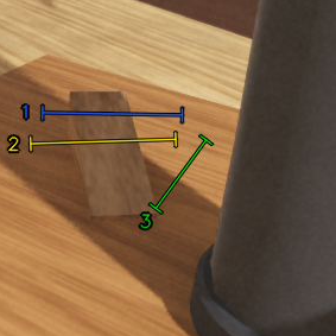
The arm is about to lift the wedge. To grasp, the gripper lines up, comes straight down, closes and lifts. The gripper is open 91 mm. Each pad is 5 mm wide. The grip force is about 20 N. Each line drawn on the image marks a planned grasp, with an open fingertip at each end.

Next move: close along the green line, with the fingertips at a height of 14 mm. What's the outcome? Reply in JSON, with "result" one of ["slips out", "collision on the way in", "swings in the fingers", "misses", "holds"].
{"result": "misses"}
